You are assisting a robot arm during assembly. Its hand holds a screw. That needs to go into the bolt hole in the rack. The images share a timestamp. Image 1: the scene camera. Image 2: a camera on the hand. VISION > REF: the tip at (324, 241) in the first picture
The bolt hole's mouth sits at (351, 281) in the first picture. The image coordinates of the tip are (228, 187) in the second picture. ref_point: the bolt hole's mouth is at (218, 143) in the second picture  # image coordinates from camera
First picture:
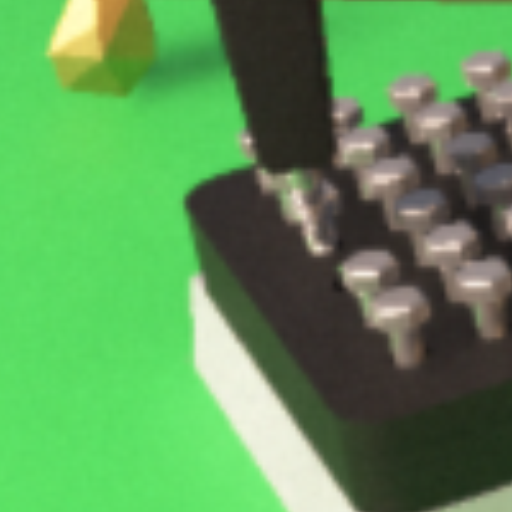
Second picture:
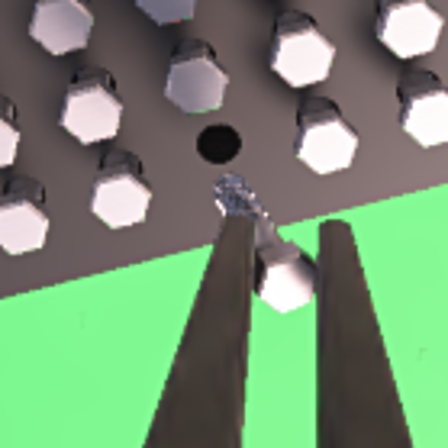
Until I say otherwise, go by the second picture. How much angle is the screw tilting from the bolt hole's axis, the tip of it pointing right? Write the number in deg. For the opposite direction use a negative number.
-14
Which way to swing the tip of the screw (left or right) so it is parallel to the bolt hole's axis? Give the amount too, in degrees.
Right, 14°
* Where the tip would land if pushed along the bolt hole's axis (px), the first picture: (334, 287)
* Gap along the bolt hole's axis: 0.0068 m
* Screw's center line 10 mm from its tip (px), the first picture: (306, 182)
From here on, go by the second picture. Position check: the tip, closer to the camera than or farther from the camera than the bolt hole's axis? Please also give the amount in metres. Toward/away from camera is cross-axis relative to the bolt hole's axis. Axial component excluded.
Farther, 0.0023 m
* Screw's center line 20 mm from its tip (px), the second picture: (289, 282)
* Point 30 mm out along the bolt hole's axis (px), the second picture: (235, 276)
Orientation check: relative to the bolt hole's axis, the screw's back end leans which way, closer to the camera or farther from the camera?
Farther
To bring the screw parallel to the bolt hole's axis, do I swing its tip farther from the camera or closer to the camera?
Farther
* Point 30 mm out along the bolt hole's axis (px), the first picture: (304, 71)
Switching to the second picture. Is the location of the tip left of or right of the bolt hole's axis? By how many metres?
Right, 0.0005 m
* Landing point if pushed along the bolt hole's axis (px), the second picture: (225, 161)
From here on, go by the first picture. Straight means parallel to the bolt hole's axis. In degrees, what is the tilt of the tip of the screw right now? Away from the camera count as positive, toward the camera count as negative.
+14°
